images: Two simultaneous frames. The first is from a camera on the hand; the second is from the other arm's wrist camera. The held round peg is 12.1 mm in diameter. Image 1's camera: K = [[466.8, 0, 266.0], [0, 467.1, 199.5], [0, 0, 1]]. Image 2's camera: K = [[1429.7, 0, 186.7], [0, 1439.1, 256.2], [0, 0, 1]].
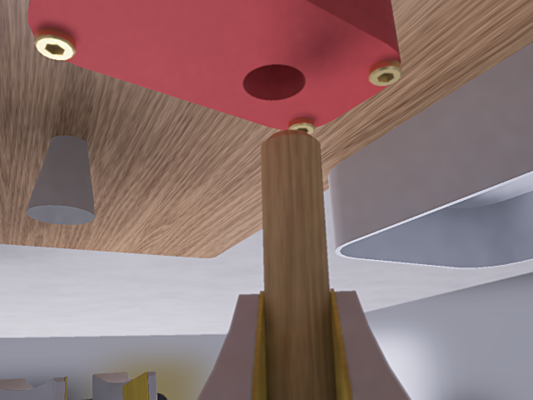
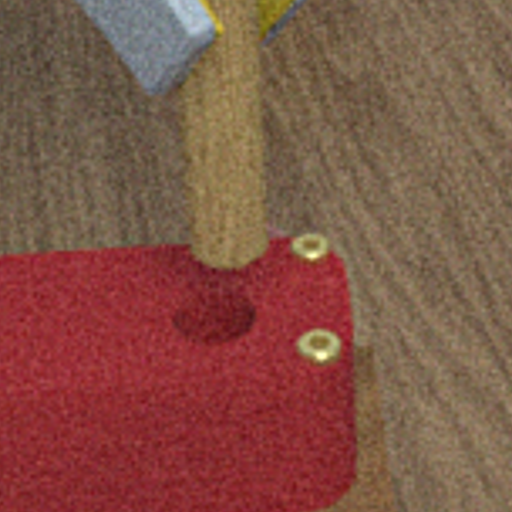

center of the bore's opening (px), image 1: [274, 83]
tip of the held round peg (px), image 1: [290, 138]
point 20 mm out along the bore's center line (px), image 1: [278, 172]
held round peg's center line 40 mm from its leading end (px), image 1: [299, 345]
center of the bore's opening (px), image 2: [214, 318]
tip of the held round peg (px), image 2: [229, 252]
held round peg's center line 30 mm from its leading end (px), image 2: [217, 78]
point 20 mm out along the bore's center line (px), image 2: [204, 209]
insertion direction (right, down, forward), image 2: [0.09, 0.82, 0.56]
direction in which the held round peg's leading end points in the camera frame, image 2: [0.07, 0.80, 0.60]
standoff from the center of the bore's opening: 11.9 mm
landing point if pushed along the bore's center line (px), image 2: [235, 316]
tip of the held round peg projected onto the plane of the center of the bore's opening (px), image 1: [286, 87]
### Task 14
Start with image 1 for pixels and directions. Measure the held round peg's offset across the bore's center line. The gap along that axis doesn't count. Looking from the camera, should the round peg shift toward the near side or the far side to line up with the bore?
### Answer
Near side
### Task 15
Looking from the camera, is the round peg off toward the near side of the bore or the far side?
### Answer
Far side
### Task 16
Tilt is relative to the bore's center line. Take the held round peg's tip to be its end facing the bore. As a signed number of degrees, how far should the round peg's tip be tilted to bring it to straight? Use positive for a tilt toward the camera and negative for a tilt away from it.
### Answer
-3°
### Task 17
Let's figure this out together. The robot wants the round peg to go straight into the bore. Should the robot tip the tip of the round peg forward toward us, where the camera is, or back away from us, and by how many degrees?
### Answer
Back away from us, 3 degrees.
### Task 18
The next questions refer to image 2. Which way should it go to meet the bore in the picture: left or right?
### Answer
Left
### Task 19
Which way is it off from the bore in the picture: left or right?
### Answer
Right
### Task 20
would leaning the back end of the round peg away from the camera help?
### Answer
yes
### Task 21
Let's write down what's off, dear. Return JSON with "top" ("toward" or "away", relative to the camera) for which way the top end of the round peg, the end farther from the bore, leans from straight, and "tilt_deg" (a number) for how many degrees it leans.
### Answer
{"top": "toward", "tilt_deg": 3}
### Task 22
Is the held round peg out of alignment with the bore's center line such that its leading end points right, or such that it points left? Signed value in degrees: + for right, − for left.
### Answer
-1
